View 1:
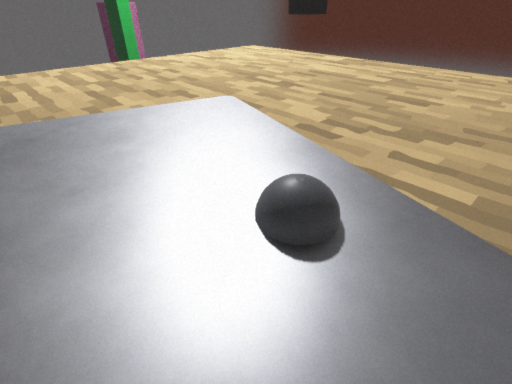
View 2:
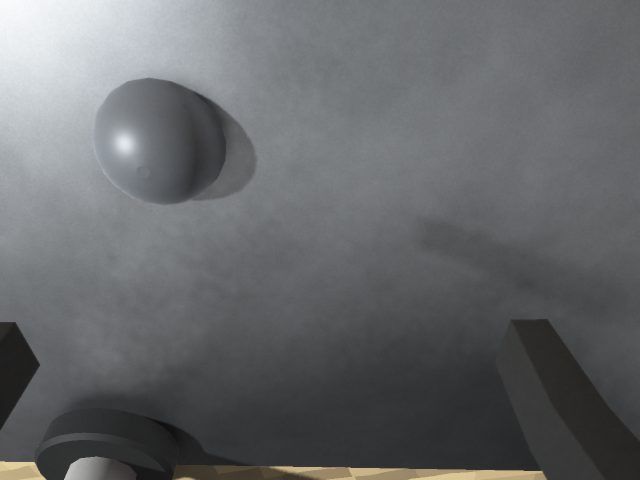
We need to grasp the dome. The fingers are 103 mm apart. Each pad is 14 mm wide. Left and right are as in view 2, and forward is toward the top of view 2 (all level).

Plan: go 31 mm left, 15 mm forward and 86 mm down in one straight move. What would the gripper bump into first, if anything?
Nothing
